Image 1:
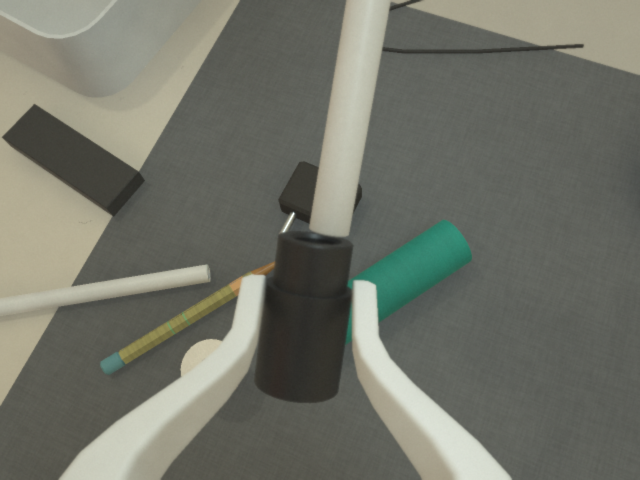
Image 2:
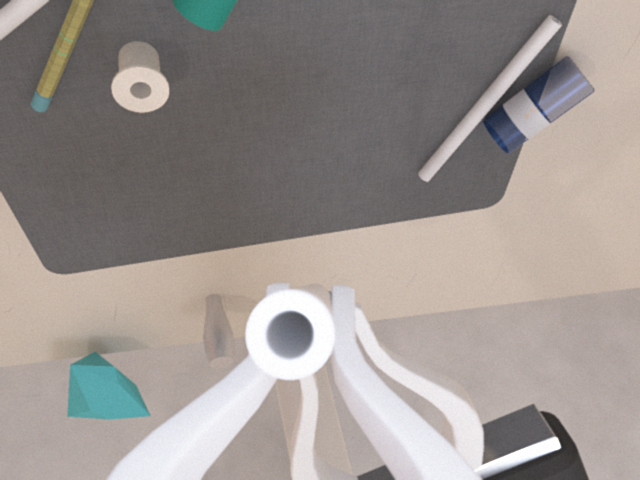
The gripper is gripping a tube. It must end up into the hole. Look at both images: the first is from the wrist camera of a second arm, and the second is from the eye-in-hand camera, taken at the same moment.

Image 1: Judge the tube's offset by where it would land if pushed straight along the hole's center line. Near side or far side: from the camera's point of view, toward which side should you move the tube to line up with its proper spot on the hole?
Near side
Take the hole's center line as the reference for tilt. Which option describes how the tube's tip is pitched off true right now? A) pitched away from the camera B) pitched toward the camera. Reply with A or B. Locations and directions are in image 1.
A
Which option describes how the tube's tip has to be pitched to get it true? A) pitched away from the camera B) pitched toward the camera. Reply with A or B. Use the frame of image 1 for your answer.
B
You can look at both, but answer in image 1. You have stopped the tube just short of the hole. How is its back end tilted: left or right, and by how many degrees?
Right, 2°
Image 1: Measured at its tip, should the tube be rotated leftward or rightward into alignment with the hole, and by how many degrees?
Rightward, 2°
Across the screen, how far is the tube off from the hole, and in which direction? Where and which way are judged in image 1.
2.8 mm to the right
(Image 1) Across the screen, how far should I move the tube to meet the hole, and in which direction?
2.8 mm to the left
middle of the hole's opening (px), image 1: [316, 238]
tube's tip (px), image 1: [329, 231]
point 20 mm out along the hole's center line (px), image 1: [327, 153]
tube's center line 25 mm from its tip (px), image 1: [346, 128]
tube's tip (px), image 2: [315, 298]
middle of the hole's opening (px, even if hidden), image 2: [315, 320]
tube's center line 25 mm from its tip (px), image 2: [313, 301]
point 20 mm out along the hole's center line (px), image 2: [311, 322]
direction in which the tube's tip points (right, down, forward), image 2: [0.01, 0.06, 1.00]
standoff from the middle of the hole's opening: 1.1 mm
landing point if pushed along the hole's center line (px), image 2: [315, 298]
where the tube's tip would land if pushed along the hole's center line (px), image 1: [328, 235]
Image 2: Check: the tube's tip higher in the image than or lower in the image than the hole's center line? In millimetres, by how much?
7.2 mm higher
